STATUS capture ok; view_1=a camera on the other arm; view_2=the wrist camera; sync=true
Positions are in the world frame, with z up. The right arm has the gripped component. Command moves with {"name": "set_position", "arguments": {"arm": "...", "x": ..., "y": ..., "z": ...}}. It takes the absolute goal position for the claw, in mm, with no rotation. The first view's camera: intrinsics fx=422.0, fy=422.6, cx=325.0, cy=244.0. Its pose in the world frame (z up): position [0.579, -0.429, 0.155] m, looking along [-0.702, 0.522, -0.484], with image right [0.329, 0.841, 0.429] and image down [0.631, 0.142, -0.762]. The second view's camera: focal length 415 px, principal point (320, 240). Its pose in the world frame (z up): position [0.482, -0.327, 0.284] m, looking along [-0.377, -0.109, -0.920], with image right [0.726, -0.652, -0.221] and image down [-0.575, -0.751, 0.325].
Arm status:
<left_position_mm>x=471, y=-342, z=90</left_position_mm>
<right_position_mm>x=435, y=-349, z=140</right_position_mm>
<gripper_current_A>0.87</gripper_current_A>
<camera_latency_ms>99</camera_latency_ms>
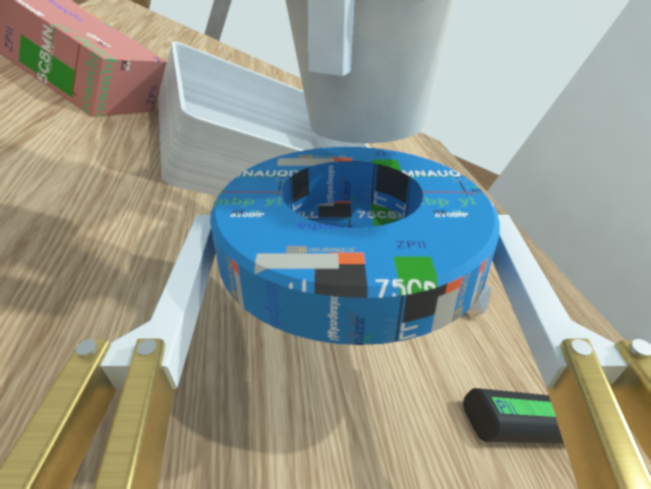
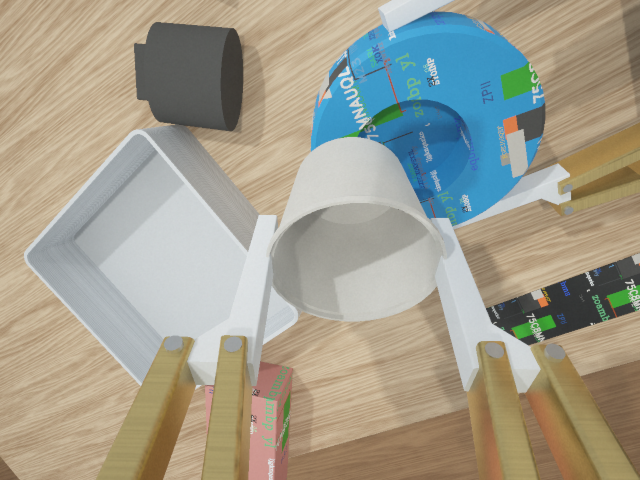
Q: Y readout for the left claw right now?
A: -342 mm
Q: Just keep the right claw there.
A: {"name": "set_position", "arguments": {"arm": "right", "x": 435, "y": -349, "z": 140}}
